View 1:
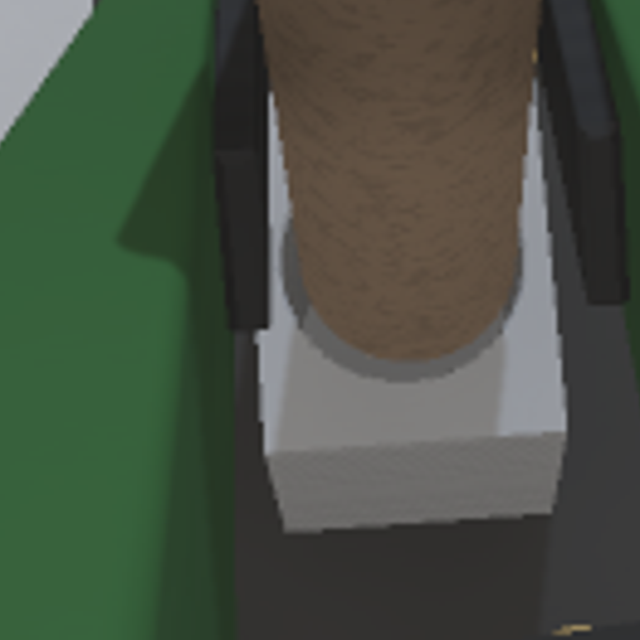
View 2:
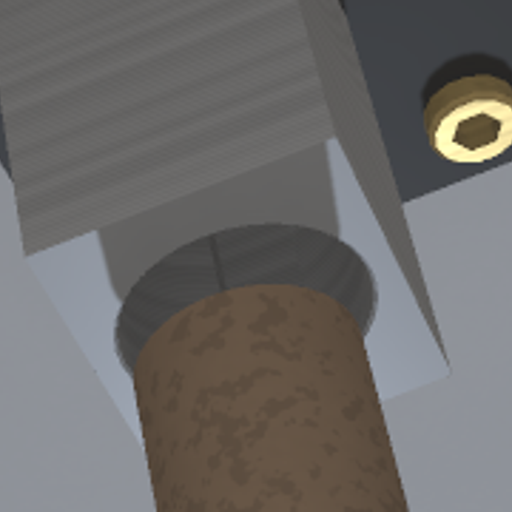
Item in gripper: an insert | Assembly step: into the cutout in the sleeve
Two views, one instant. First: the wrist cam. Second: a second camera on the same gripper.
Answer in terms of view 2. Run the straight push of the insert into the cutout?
Yes. It's lined up and straight, so guide it straight in.
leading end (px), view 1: (407, 255)
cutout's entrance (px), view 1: (401, 260)
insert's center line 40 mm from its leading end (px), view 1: (400, 30)
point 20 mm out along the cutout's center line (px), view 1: (396, 163)
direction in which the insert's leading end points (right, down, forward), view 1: [0.04, 0.37, 0.93]
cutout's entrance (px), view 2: (247, 318)
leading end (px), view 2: (248, 365)
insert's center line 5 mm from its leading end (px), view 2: (267, 447)
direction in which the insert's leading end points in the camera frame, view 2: [-0.22, -0.59, 0.78]
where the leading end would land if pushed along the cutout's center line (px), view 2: (237, 314)
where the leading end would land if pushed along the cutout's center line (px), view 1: (408, 269)
